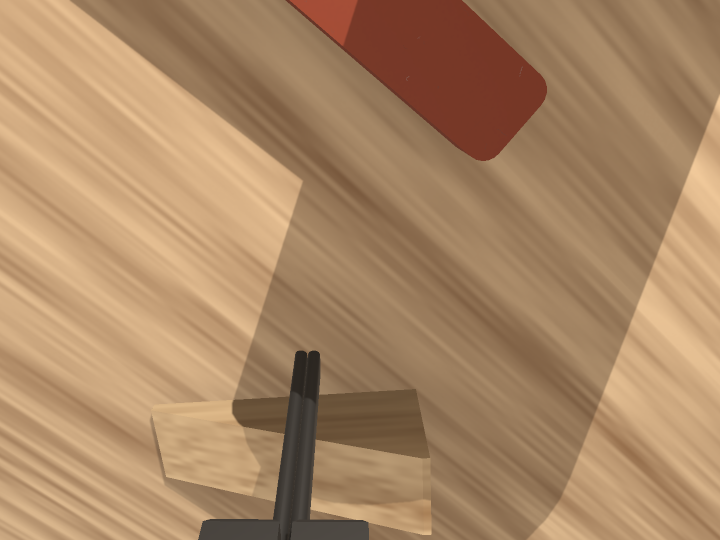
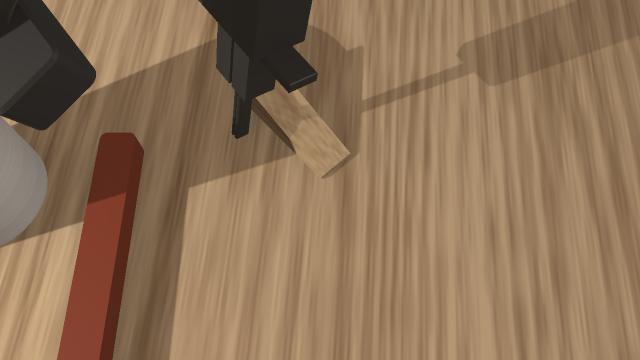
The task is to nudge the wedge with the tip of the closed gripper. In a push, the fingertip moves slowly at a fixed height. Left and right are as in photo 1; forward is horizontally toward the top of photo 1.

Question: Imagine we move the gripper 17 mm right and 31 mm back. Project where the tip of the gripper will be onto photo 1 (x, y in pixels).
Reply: [374, 460]

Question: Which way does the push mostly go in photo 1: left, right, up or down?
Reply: down

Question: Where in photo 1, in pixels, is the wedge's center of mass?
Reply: [322, 451]

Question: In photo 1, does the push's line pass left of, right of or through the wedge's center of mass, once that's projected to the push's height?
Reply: Right of it

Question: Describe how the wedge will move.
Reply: It slides, and turns clockwise by about 25° (seen from above).
